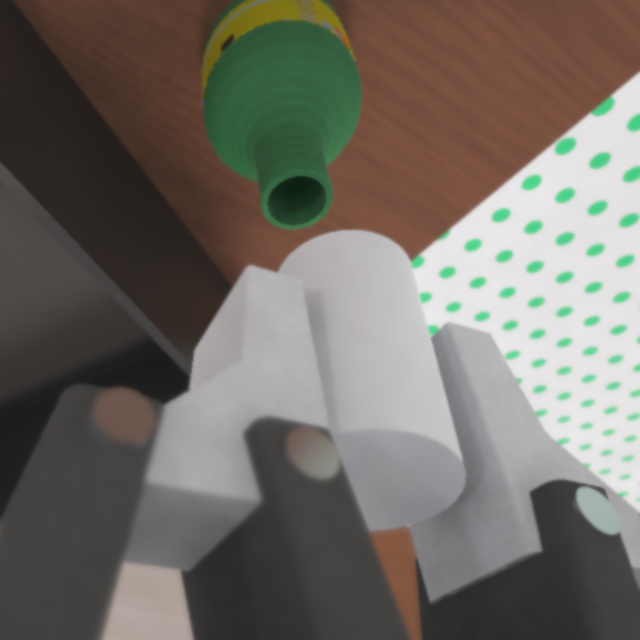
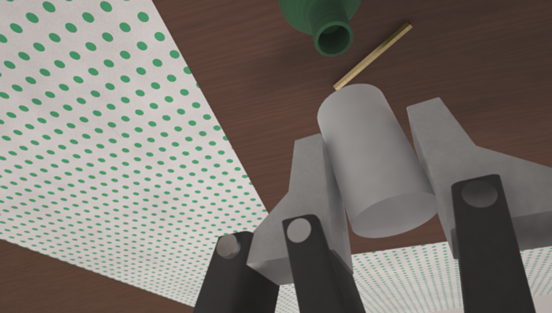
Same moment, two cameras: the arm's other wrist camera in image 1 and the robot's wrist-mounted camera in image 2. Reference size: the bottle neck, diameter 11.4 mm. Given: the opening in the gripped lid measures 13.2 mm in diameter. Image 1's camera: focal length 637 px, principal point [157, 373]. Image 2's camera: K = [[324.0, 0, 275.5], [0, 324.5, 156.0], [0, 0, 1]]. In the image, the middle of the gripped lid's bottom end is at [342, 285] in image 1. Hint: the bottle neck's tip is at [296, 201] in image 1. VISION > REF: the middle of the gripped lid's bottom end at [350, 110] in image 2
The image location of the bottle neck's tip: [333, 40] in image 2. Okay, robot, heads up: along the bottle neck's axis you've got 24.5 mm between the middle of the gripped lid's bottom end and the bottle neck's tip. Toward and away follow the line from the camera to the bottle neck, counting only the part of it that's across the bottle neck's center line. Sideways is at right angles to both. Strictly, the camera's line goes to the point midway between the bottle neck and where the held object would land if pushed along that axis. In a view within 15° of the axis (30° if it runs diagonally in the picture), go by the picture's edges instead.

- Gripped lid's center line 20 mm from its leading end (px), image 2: [376, 172]
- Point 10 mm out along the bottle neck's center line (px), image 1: [303, 240]
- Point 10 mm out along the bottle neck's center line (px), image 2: [339, 60]
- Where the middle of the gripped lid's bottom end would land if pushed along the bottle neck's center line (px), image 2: [334, 54]
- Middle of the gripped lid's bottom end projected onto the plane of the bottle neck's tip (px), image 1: [319, 179]

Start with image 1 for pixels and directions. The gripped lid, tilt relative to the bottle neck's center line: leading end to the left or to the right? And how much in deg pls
Right, 3°

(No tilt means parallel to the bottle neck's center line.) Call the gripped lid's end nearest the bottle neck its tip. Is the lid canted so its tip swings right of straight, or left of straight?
Right

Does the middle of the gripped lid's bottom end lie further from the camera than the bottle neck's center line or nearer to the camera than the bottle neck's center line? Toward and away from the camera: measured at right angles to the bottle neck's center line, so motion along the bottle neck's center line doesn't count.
Nearer

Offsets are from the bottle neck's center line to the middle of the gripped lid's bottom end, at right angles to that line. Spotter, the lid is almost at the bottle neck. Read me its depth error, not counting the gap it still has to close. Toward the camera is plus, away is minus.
+3.0 mm
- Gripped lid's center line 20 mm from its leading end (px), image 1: [357, 400]

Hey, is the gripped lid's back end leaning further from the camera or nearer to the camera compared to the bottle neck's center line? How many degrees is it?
Nearer, 4°

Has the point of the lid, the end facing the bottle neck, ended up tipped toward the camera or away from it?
Away from it

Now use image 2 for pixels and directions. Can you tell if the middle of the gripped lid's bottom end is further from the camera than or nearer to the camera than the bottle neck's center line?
Further

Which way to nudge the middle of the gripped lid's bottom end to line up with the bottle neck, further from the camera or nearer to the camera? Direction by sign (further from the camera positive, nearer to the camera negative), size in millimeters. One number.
-4.9
